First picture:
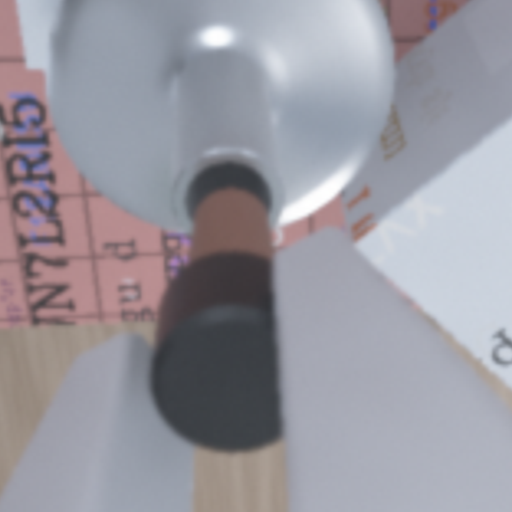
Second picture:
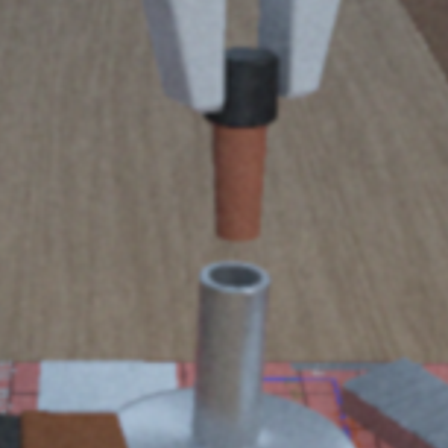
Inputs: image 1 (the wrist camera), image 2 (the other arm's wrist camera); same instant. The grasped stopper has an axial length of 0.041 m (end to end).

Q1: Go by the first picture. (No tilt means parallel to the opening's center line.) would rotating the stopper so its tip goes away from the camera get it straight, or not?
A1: no
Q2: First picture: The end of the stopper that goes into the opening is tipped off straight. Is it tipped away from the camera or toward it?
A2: away
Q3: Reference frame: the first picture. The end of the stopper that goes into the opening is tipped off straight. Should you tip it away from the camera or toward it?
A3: toward
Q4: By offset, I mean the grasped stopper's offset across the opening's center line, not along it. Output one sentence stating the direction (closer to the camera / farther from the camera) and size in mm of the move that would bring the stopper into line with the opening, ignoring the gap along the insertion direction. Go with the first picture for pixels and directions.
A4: Move it 1.5 mm farther from the camera.
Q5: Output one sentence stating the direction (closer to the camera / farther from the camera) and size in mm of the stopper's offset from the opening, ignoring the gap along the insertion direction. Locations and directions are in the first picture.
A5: The stopper is 1.5 mm closer to the camera.
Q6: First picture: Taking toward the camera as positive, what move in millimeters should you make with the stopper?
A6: -1.5 mm
